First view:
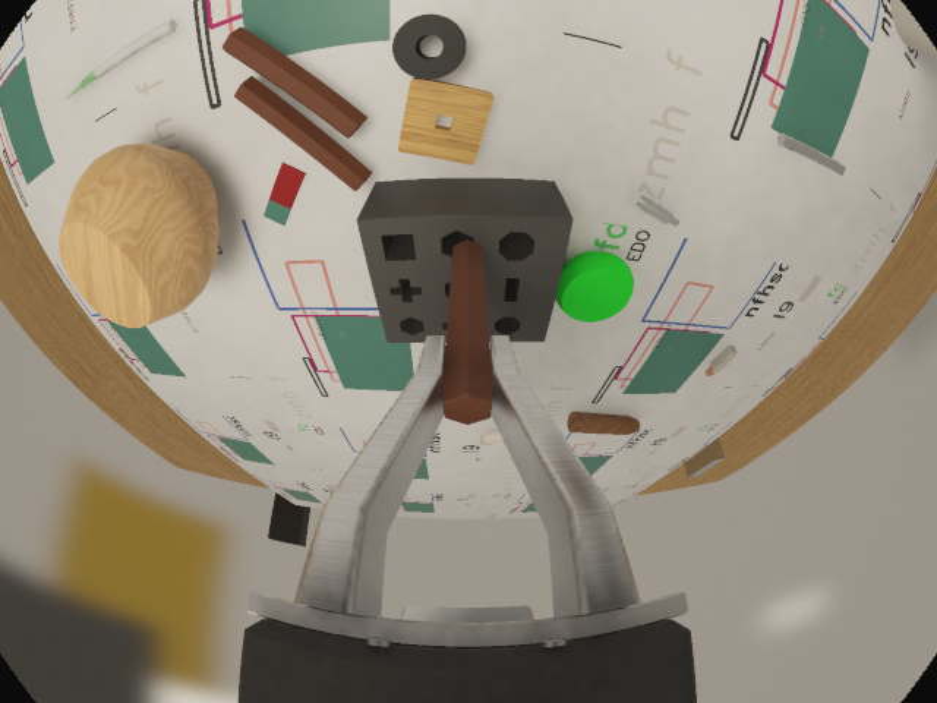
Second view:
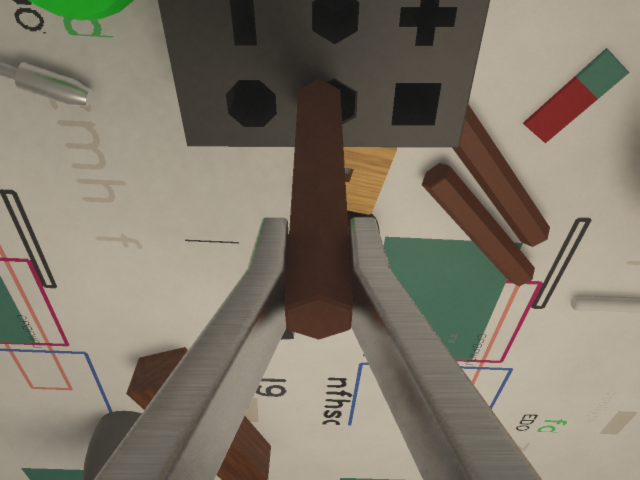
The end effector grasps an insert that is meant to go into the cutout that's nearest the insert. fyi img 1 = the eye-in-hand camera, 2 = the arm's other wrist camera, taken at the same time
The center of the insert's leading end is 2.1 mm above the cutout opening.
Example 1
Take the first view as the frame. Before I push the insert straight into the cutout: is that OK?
No. Tilt the insert's rear end 5.8 degrees to the far side, pivoting on its tip. Shift the insert 5.2 mm left and 2.6 mm to the near side. Then push it straight in.
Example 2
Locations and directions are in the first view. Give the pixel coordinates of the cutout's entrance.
[457, 246]
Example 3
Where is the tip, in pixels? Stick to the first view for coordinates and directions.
[467, 253]
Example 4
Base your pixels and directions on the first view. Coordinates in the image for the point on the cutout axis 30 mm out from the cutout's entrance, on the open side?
[456, 285]
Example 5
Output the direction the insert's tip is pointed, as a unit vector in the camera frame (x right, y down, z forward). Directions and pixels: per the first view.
[0.00, -0.72, 0.70]
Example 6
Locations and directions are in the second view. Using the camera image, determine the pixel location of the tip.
[319, 99]
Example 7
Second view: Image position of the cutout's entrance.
[333, 104]
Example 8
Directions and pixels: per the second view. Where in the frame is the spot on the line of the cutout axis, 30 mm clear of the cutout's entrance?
[335, 145]
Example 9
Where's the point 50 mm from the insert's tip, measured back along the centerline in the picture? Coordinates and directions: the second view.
[319, 192]
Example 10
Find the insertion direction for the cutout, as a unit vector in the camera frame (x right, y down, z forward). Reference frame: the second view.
[0.01, -0.64, 0.77]
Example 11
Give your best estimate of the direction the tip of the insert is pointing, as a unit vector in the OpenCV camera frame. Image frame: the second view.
[0.00, -0.72, 0.70]
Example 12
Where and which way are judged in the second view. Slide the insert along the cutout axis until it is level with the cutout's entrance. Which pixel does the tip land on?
[319, 97]
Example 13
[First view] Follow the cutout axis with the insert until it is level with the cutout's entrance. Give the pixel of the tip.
[467, 250]
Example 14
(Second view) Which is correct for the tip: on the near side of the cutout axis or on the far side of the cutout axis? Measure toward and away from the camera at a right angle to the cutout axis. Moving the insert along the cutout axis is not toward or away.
near side
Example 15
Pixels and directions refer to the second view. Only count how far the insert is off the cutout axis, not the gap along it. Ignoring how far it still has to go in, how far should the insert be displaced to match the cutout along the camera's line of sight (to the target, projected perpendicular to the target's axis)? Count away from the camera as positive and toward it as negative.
+2.8 mm
